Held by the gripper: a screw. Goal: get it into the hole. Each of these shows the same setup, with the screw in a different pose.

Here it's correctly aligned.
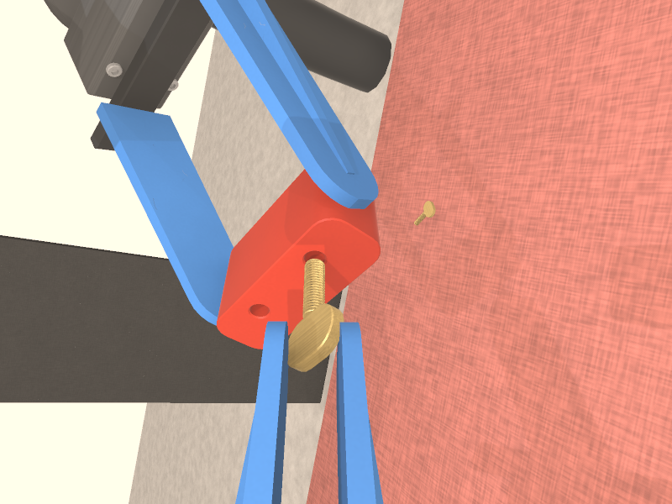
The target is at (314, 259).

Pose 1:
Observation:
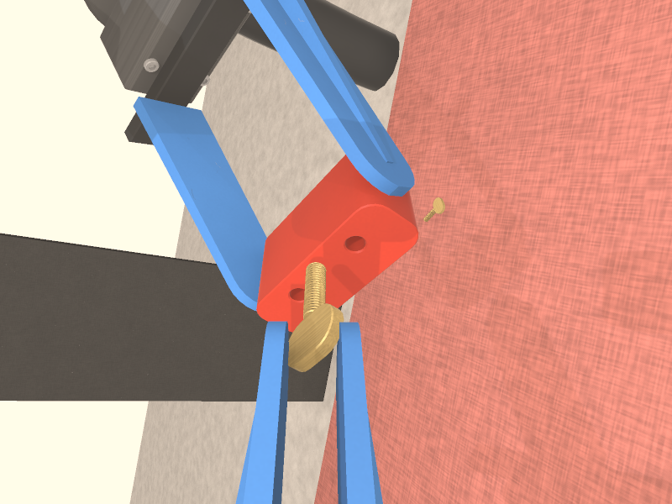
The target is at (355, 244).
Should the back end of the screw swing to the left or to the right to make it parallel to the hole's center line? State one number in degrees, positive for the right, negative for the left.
1

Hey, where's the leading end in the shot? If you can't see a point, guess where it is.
(316, 269)

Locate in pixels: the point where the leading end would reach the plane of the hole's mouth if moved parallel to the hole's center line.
(316, 245)

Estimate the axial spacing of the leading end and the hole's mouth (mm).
8.8 mm

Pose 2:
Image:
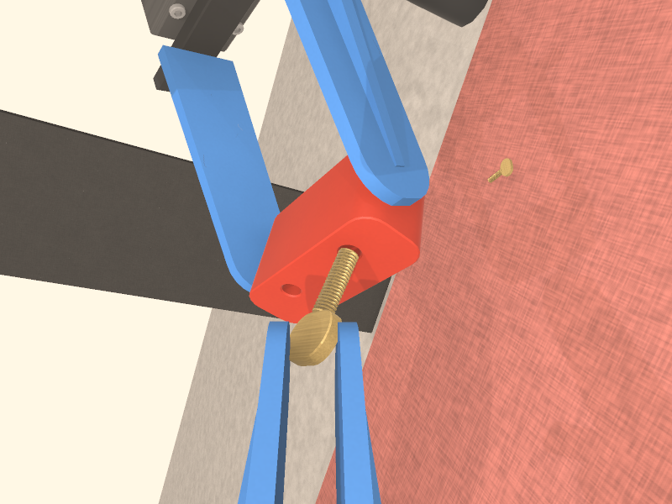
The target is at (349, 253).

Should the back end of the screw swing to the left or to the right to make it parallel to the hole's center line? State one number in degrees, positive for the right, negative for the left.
11

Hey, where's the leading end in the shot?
(348, 253)

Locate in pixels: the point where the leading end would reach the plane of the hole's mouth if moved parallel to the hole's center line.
(349, 250)

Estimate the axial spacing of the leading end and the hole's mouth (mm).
1.1 mm

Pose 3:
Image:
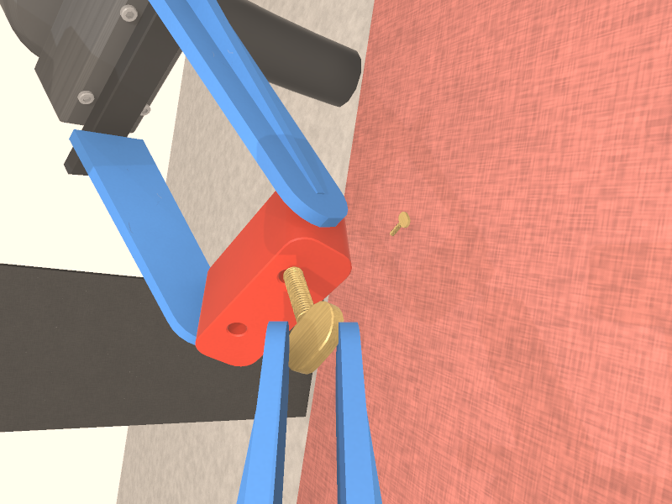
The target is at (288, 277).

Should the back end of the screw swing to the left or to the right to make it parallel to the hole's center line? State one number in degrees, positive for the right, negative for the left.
-11

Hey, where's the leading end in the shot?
(292, 274)

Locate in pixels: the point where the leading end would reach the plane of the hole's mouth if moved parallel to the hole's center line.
(292, 265)

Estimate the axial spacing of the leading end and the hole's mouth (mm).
3.1 mm

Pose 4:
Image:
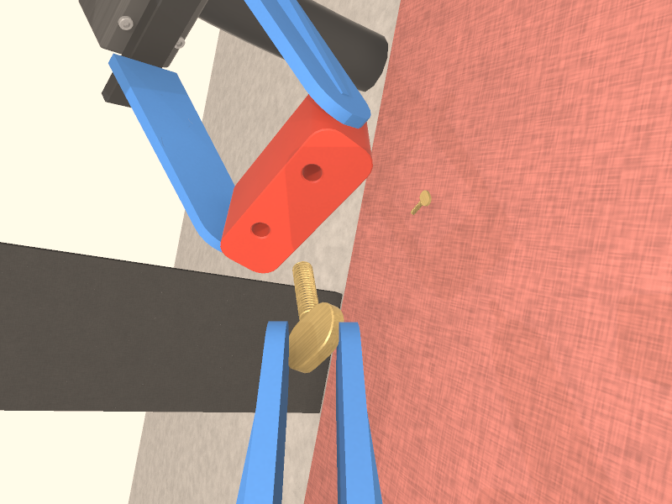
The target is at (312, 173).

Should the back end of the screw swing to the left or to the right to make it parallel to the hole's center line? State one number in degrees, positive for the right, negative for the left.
-8

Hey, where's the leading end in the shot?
(302, 268)

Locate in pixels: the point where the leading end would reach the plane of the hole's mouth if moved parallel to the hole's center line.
(305, 208)

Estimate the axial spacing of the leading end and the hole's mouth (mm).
24.8 mm

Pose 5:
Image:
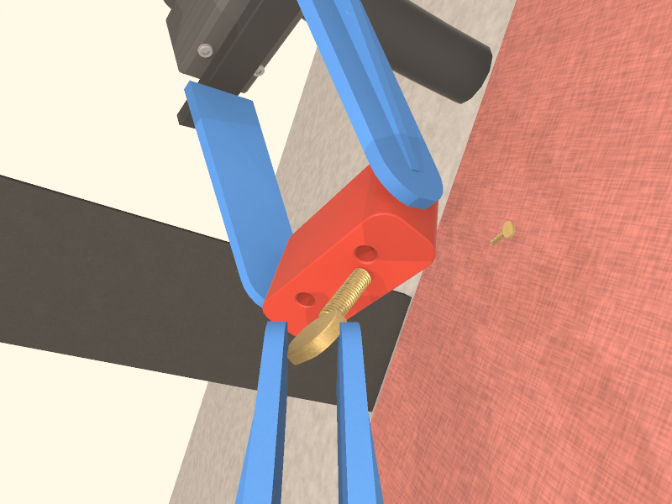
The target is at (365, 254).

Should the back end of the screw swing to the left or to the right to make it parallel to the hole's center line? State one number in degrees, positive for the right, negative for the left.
19

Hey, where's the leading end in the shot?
(362, 275)

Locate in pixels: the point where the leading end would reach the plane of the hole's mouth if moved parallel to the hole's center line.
(364, 267)

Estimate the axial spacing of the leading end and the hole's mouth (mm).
2.8 mm

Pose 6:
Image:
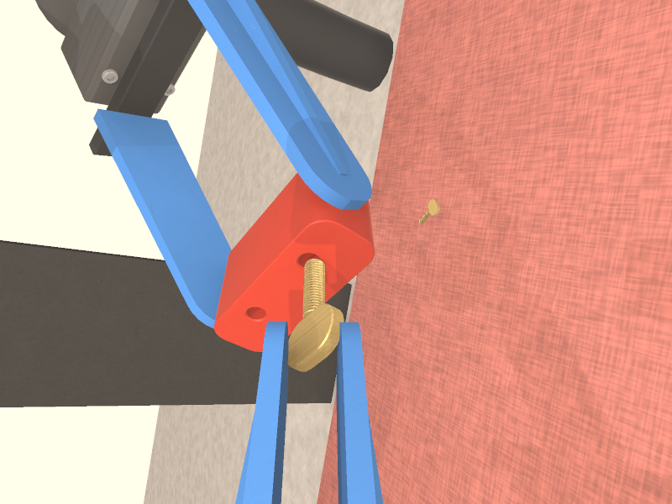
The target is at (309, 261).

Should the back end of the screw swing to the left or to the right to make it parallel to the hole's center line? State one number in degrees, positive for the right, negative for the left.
0

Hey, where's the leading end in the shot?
(314, 265)

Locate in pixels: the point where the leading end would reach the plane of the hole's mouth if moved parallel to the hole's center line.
(314, 261)

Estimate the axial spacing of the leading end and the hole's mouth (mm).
1.5 mm

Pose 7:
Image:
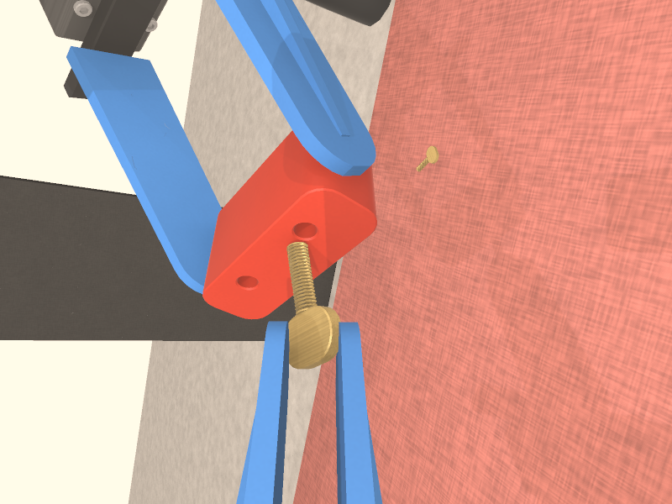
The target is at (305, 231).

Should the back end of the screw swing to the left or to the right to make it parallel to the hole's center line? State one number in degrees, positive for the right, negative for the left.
-10

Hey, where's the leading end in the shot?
(297, 246)

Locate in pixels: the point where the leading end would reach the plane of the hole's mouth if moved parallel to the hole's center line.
(297, 242)

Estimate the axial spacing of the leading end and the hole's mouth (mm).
1.2 mm
